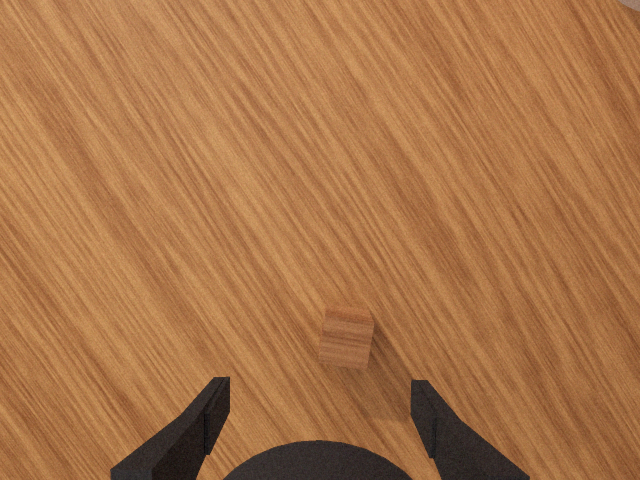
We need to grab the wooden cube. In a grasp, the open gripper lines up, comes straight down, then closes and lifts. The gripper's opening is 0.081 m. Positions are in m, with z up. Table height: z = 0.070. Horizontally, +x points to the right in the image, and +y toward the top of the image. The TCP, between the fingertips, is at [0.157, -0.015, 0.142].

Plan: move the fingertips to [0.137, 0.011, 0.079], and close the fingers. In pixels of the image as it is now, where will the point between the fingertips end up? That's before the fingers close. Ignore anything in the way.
[289, 303]

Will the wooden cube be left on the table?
Yes.

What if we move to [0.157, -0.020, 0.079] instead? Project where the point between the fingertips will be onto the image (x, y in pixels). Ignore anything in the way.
[320, 352]

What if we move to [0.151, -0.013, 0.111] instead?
[310, 363]

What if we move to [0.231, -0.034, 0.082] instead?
[442, 378]

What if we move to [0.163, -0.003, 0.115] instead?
[331, 346]

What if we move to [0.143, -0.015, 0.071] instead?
[299, 340]

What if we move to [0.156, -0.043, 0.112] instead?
[318, 418]

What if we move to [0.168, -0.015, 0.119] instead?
[342, 372]
